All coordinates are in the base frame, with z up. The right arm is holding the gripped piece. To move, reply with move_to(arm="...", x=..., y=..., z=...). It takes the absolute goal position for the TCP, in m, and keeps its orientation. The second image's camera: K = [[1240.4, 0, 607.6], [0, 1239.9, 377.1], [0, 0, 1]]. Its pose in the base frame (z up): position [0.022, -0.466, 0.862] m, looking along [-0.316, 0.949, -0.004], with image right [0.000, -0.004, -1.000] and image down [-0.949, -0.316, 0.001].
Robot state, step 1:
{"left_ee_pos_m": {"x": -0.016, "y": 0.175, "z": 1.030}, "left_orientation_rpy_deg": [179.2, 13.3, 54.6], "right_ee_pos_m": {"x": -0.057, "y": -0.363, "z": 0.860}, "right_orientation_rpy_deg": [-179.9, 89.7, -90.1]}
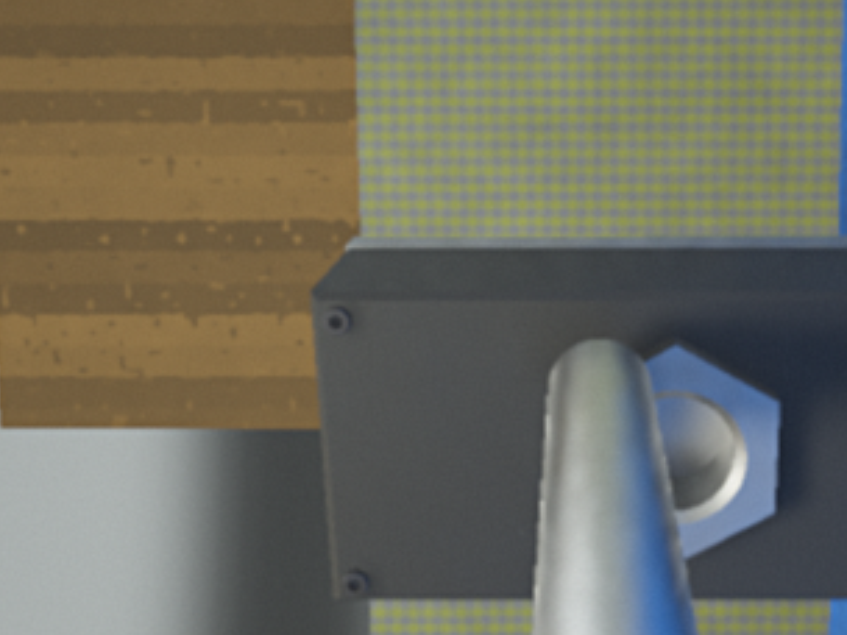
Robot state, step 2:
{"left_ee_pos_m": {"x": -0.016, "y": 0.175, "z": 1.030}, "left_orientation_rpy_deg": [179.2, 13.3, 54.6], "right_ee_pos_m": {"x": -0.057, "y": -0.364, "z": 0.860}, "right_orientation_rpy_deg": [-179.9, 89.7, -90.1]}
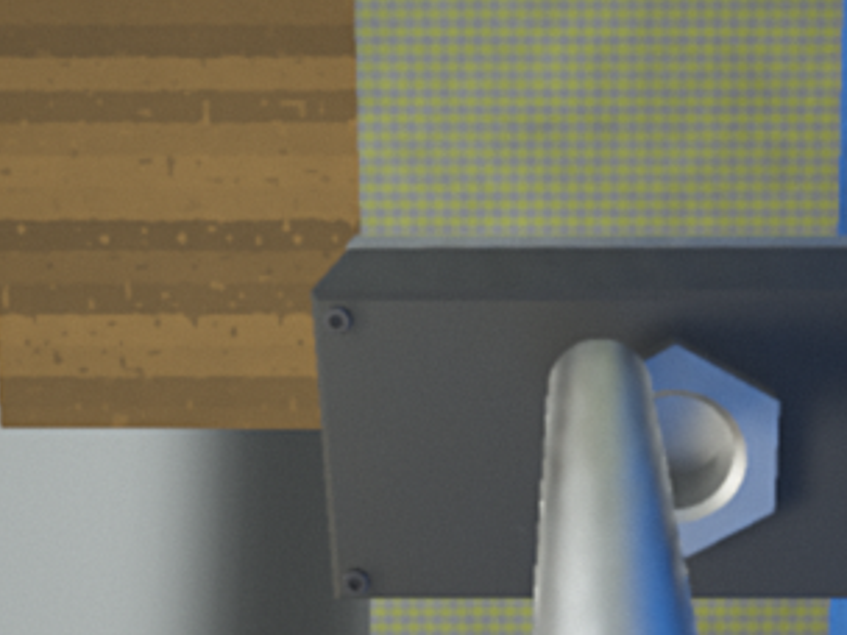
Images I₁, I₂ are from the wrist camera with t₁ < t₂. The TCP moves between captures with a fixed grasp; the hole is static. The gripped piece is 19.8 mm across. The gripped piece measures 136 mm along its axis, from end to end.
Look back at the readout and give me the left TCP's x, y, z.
{"x": -0.016, "y": 0.175, "z": 1.030}
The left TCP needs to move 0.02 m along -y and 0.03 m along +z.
move_to(arm="left", x=-0.016, y=0.155, z=1.060)
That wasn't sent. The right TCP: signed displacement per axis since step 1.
{"x": 0.000, "y": -0.001, "z": 0.000}
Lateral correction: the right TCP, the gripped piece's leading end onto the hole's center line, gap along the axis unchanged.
move_to(arm="right", x=-0.074, y=-0.364, z=0.845)
